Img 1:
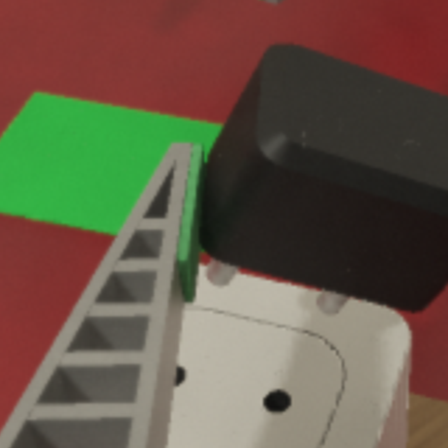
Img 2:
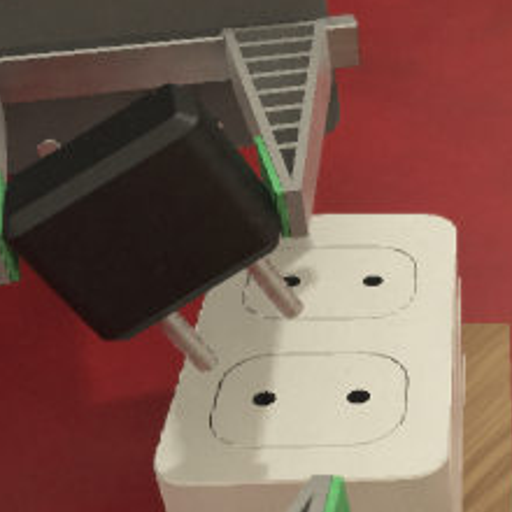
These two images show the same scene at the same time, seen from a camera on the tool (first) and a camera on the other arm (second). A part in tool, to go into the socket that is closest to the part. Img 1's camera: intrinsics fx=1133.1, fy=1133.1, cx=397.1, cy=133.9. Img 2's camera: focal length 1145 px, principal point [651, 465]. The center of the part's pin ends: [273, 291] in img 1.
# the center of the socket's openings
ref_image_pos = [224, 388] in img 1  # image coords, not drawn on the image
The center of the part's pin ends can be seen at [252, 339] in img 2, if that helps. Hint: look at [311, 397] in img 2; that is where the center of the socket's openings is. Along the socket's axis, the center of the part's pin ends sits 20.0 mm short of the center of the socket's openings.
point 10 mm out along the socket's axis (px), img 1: [219, 352]
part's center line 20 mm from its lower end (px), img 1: [323, 222]
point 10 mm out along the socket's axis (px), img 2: [304, 359]
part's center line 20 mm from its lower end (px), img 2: [184, 259]
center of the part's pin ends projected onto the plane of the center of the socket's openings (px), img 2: [269, 419]
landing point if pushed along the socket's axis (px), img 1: [279, 366]
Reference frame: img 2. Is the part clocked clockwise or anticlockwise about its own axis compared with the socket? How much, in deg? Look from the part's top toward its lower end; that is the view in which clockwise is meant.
17.3 degrees anticlockwise
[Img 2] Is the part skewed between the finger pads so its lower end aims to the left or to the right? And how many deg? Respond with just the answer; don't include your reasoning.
25.1 degrees right
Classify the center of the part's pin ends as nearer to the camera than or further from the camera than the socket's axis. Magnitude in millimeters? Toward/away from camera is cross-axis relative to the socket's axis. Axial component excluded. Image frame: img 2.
4.9 mm nearer
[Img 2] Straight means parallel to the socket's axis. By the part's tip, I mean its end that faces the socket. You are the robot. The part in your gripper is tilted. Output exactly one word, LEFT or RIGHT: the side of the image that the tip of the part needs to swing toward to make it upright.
LEFT
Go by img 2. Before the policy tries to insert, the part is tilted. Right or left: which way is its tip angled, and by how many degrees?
Right, 25.5 degrees
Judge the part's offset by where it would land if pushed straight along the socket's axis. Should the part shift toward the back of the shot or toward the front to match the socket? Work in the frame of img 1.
Toward the front
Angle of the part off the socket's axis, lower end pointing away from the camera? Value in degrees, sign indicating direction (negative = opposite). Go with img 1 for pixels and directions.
10.6
